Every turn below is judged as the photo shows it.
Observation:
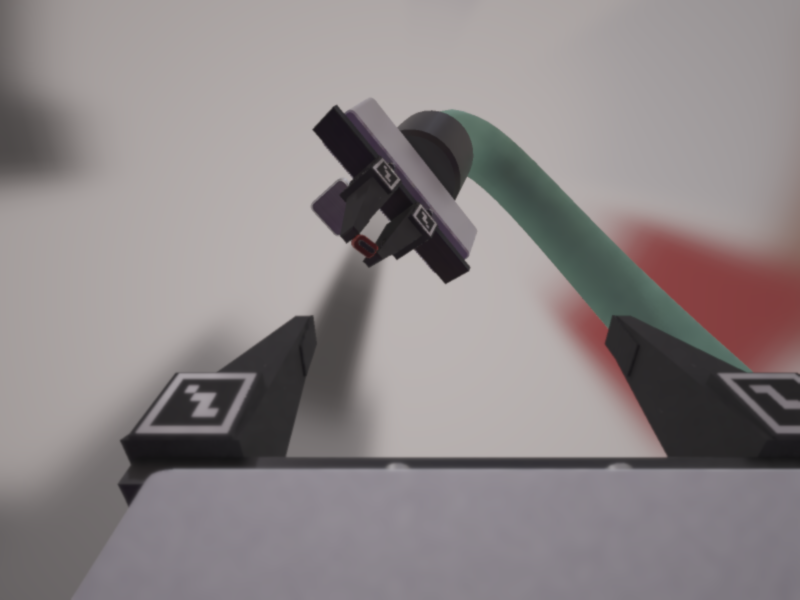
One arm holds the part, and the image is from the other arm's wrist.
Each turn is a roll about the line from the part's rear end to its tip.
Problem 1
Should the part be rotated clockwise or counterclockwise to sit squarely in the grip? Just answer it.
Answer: clockwise
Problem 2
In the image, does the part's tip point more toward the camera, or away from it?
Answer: toward
